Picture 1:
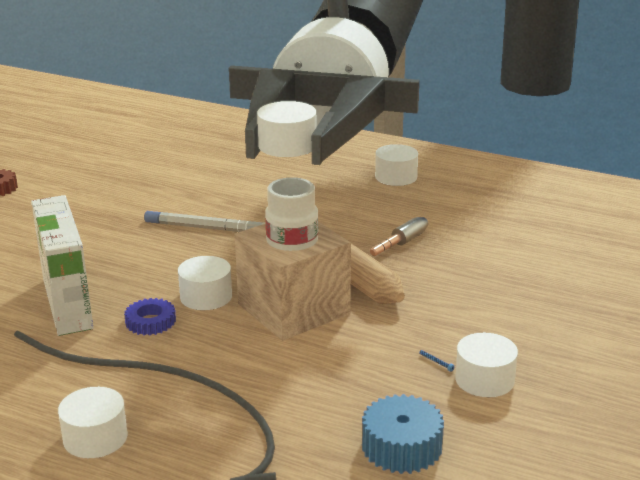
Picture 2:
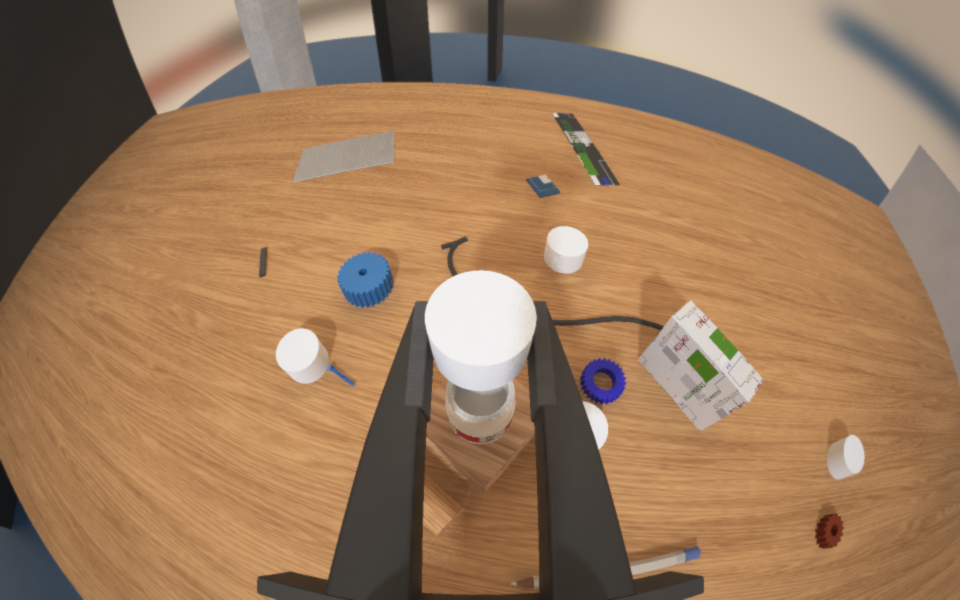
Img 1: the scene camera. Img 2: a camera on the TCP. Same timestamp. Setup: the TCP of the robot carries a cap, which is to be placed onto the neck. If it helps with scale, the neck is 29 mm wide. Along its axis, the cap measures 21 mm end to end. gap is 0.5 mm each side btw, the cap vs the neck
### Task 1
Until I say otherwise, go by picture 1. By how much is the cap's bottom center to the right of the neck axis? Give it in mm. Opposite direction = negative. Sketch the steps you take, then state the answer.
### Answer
Bottom at (287, 145), neck at (291, 187)
Gap along the axis ≈ 29.6 mm
Pushed straight on, it lands at (288, 190)
Its miss has a component of 2.4 px to the left
Scale that way ≈ 1.65 px/mm
Offset = 2.4 / 1.65 = 1.5 mm
Answer: -1.5
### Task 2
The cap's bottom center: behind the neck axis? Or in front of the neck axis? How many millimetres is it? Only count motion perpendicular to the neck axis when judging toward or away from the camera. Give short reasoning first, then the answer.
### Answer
Picture 1: bottom at (287, 145), neck at (291, 187)
Picture 2: bottom at (480, 346), neck at (480, 389)
Let g be the gap along the axis, d the offset away from picture 1's camera, and s the offset to the right in picture 1
s ≈ -1.4 mm
In picture 1 it looks 24.4 mm out along the axis: 0.9 g + 0.44 d = 24.4
In picture 2 it looks 15.4 mm out along the axis: 0.35 g - 0.9 d - 0.26 s = 15.4
Solving: g = 29.6 mm, d = -5.2 mm
Answer: In front, 5.2 mm
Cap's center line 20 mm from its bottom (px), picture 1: (286, 114)
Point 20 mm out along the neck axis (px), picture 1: (290, 157)
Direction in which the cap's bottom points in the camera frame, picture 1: [0.01, 0.88, 0.47]
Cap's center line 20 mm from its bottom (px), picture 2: (480, 316)
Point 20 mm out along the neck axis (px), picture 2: (480, 370)
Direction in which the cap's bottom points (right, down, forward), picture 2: [0.00, 0.56, 0.83]
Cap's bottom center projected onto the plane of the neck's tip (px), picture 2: (480, 377)
